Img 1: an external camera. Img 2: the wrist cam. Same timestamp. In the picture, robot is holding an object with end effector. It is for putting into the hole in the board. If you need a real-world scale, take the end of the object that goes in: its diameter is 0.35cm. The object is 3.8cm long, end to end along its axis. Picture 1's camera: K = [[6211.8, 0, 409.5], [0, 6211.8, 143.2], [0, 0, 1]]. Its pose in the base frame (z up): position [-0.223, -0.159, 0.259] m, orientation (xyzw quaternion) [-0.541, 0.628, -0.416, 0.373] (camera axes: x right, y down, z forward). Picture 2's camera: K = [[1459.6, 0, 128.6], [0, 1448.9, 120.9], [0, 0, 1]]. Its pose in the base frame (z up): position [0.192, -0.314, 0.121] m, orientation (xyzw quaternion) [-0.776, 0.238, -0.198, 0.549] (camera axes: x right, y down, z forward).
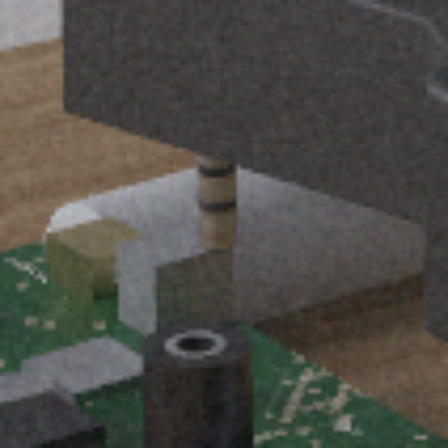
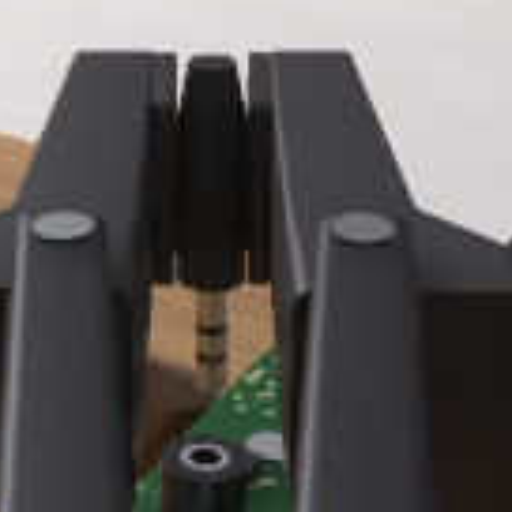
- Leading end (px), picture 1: [217, 245]
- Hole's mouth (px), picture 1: [196, 344]
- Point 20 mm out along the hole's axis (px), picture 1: [189, 138]
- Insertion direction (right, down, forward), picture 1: [0.02, 0.93, 0.37]
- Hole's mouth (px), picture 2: [205, 457]
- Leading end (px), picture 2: [211, 389]
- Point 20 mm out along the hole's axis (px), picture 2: [216, 297]
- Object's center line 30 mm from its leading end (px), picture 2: [211, 136]
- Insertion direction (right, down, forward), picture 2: [-0.05, 0.95, 0.32]
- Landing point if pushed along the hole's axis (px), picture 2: [205, 469]
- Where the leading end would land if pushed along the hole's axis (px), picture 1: [221, 350]

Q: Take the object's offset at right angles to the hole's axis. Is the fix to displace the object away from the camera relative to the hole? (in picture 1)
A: Yes

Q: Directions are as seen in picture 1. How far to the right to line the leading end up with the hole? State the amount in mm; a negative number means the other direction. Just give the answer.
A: -2

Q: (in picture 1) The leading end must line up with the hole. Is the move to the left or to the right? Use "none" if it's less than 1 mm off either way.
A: Left

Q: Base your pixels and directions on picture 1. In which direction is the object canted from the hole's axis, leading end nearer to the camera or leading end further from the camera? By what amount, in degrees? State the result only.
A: Further, 5 deg

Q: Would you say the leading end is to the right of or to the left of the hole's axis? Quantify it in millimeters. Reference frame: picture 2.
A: 0 mm

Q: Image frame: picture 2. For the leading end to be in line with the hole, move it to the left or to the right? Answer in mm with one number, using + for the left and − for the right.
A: 0

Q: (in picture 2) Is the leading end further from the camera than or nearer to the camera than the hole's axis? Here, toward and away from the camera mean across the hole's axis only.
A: Nearer
